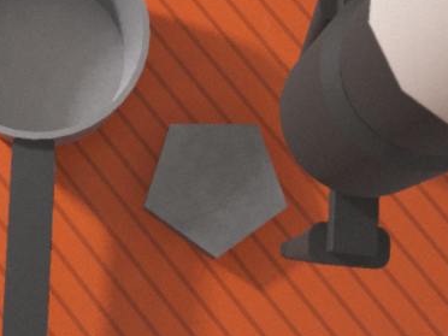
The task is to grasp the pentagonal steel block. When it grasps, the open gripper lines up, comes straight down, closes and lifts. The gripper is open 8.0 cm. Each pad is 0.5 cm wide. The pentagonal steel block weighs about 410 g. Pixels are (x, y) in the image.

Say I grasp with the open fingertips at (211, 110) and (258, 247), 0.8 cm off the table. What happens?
It's held firmly, and lifts cleanly.
